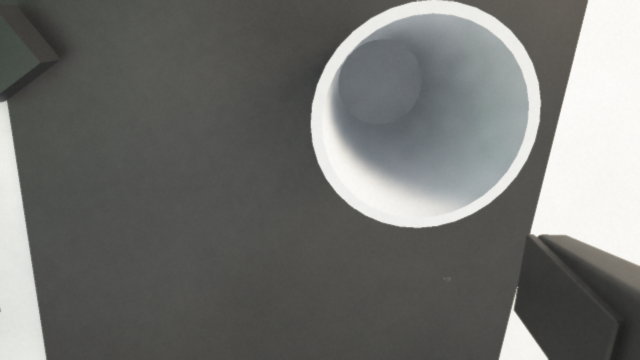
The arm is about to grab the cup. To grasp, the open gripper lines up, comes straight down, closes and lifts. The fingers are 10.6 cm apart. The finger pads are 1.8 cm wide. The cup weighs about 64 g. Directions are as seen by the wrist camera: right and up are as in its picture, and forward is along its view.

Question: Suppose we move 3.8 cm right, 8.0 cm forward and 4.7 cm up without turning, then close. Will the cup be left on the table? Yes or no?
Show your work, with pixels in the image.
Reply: Open fingertips: (247, 103) and (526, 105)
Their height above the table: 6.7 cm
Way in: clear.
The fingers overlap it by 3.3 cm from their tips.
Width at the pads: 6.9 cm
Once gripped, the pads press on it about 5° from head-on.
Weight: about 64 g
Center of mass: (395, 96), 0.1 cm horizontally from the middle of where it's gripped
The pads can hold that.
Answer: No
